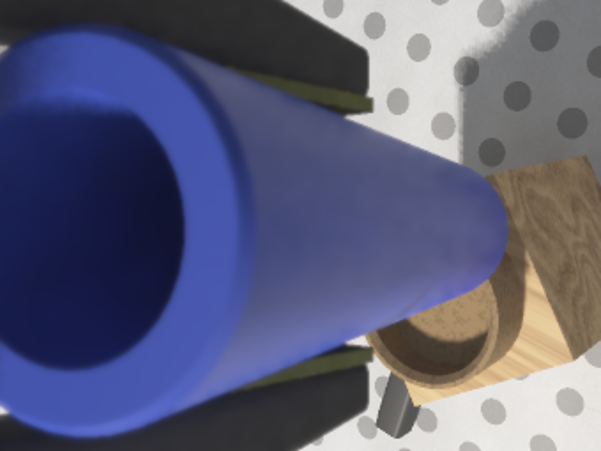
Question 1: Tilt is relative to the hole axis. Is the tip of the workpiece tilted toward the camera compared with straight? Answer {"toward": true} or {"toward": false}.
{"toward": false}
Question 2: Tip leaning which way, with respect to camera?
Away from the camera.
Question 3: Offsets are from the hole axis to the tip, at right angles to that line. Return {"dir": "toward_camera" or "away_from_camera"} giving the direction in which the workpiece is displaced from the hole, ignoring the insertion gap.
{"dir": "toward_camera"}
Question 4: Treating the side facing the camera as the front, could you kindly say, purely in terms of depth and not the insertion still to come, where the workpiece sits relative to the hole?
In front of it
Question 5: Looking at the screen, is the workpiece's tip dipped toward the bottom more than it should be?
Yes
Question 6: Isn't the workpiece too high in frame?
Yes
